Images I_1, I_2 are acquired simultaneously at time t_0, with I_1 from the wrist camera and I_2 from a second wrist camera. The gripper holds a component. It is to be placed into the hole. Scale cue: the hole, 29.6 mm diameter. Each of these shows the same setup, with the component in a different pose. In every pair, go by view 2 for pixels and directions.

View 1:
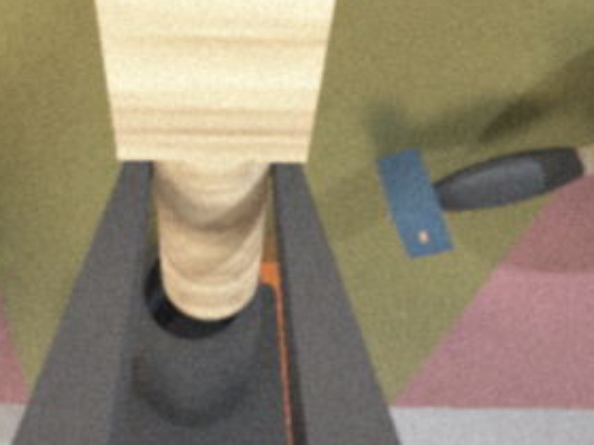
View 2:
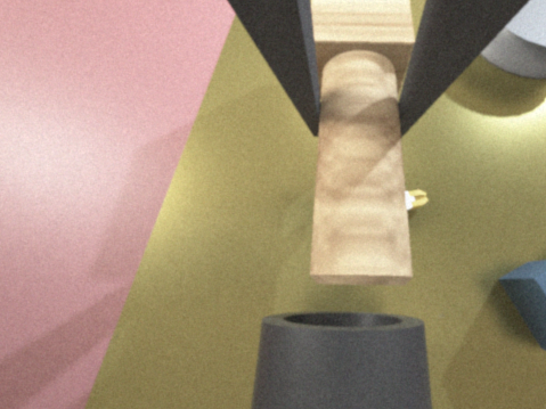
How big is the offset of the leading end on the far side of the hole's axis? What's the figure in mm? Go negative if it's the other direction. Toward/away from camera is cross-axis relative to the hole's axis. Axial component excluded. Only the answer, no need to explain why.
0

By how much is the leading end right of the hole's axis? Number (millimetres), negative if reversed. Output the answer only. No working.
5

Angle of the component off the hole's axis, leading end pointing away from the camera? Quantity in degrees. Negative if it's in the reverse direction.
-0.3
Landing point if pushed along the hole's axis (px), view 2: (361, 318)
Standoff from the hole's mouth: 8 mm

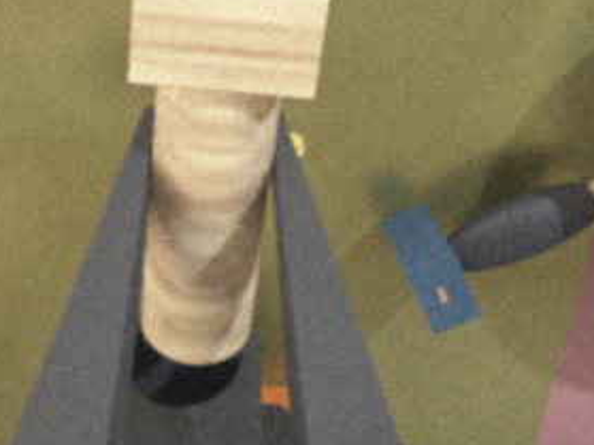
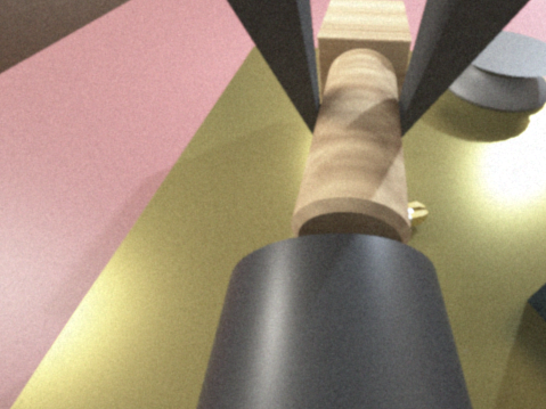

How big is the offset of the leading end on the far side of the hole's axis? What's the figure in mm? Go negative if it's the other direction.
0

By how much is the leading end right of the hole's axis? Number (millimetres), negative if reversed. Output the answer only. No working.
3

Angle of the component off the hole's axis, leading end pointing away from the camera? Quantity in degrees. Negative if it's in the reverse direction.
0.0
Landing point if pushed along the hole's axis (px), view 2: (351, 285)
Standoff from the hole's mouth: 9 mm

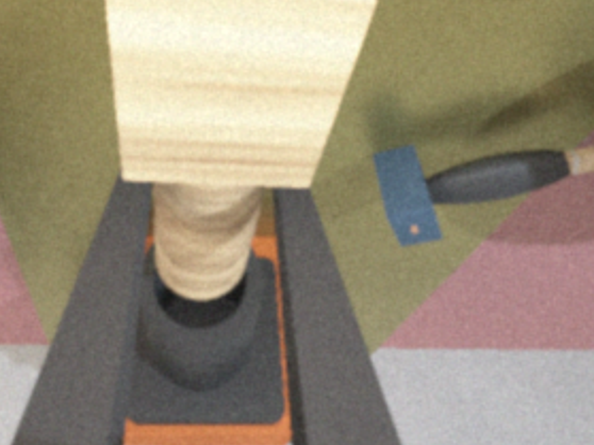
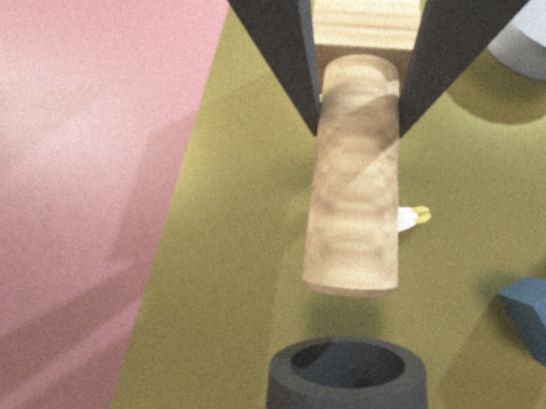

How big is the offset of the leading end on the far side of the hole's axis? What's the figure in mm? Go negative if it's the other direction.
1

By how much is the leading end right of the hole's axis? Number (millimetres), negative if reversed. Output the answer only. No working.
0

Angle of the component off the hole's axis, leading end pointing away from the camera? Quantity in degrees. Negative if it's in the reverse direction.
-0.1
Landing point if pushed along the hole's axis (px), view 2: (348, 359)
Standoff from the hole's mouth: 17 mm
